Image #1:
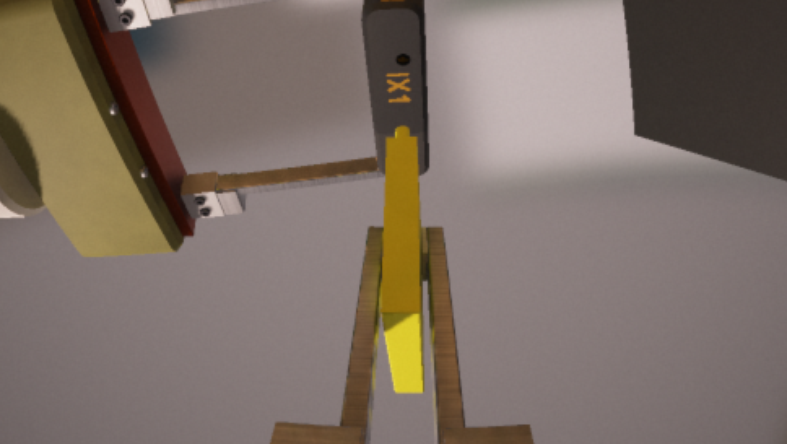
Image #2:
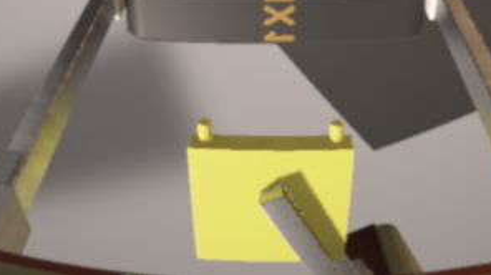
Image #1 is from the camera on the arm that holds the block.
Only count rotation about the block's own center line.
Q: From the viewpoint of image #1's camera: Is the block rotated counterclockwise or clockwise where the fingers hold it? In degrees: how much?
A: 3 deg counterclockwise

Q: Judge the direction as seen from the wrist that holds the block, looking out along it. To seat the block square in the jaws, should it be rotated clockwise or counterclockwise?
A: clockwise
